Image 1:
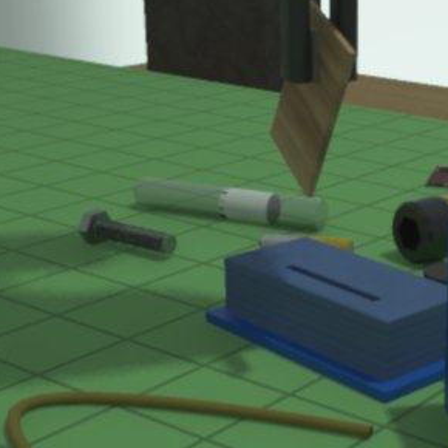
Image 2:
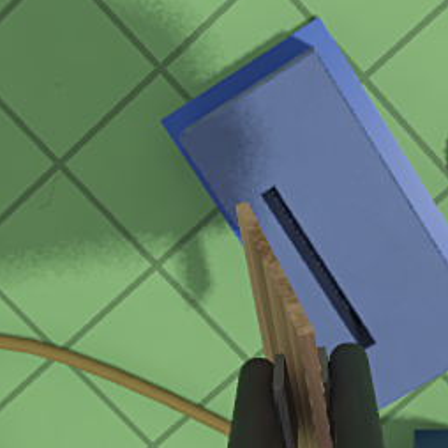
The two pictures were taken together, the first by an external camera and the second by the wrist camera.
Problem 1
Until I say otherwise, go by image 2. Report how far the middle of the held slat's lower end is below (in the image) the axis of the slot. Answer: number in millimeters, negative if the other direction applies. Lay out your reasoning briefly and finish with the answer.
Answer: Leading end at (260, 302), slot at (319, 270)
Gap along the axis ≈ 45.9 mm
Pushed straight in, it lands at (266, 252)
Its miss has a component of 17.2 px up in the image
Scale that way ≈ 3.51 px/mm
Offset = 17.2 / 3.51 = 4.9 mm
Answer: -4.9
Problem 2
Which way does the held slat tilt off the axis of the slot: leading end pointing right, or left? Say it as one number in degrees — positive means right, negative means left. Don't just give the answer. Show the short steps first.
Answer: Leading end at (260, 302)
50 mm back along its center line: (317, 432)
If it were straight, that would be at (248, 386)
The difference has a component of 68.4 px right
At about 5.5 px/mm, that's 68.4 / 5.5 = 12.4 mm
Its tail end leans asin(12.4 / 50) = 14° that way, so its leading end points left
Answer: -14
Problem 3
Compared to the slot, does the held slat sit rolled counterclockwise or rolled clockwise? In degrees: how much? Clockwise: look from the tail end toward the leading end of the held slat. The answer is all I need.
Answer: 22° clockwise
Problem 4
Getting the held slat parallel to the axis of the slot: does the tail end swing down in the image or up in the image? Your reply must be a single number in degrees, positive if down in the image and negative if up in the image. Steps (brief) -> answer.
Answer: Leading end at (260, 302)
50 mm back along its center line: (317, 432)
If it were straight, that would be at (248, 386)
The difference has a component of 51.2 px down in the image
At about 5.18 px/mm, that's 51.2 / 5.18 = 9.9 mm
Its tail end leans asin(9.9 / 50) = 11° that way, so its leading end points up in the image
Answer: -11
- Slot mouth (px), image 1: (331, 281)
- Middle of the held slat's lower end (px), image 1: (290, 164)
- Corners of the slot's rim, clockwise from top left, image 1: (282, 266), (291, 263), (382, 298), (373, 301)
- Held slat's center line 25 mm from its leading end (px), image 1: (307, 104)
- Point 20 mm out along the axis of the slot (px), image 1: (330, 232)
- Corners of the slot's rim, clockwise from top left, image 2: (260, 195), (274, 186), (376, 343), (362, 351)
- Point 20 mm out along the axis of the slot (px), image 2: (320, 291)
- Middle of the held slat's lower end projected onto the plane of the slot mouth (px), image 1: (292, 279)
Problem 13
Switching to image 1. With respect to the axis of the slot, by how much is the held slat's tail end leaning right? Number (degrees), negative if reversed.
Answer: 16
